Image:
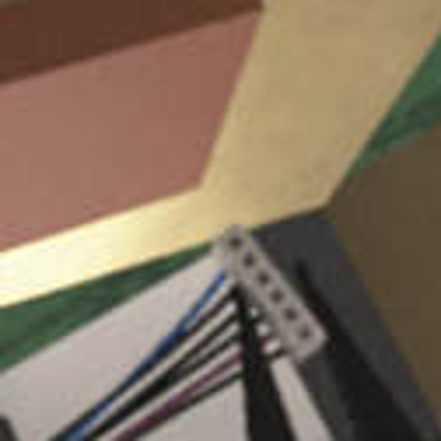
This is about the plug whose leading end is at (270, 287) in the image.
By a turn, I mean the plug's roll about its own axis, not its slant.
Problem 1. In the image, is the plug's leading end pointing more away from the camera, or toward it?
toward
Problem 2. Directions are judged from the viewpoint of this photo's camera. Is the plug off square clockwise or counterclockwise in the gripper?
counterclockwise
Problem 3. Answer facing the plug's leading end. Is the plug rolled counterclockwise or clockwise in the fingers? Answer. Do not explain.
counterclockwise
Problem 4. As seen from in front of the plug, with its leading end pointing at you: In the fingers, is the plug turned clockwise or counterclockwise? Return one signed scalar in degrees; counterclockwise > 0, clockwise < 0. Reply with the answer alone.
+18
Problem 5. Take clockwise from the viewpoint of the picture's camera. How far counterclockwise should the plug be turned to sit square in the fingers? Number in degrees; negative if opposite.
-18
